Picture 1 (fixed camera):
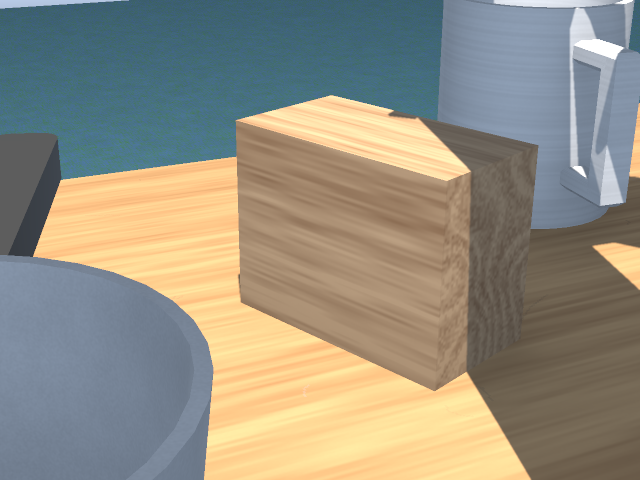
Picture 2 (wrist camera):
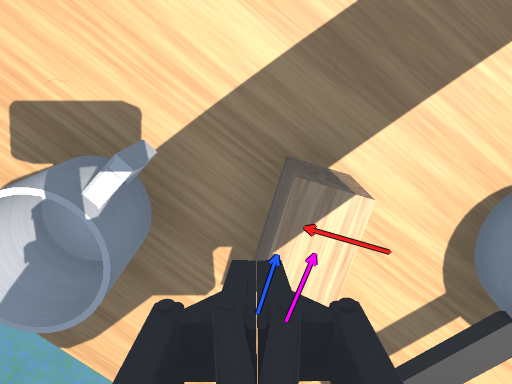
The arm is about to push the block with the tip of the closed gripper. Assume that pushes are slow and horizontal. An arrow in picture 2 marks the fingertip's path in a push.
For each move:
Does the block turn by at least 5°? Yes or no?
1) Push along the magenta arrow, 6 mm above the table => Yes
